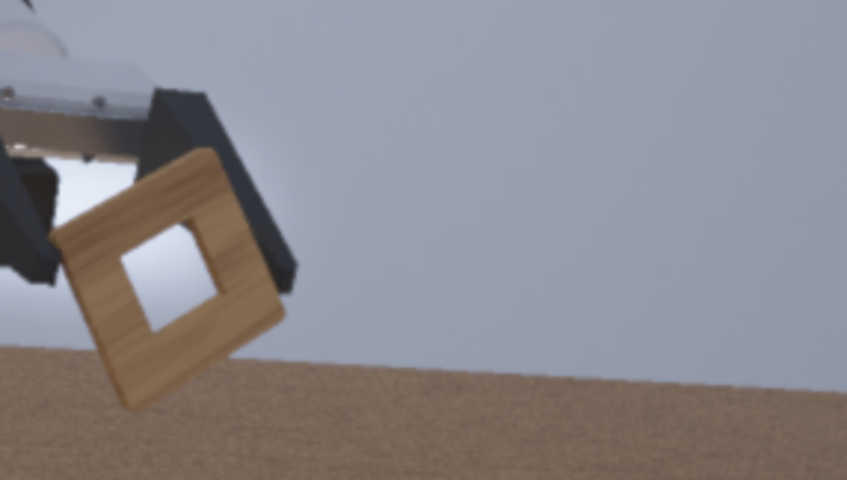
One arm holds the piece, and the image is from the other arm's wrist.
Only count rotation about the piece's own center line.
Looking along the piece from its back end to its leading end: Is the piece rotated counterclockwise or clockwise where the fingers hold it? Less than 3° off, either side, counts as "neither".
clockwise

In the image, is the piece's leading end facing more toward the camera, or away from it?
toward

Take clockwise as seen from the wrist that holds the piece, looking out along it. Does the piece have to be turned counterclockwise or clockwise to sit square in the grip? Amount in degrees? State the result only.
30° counterclockwise
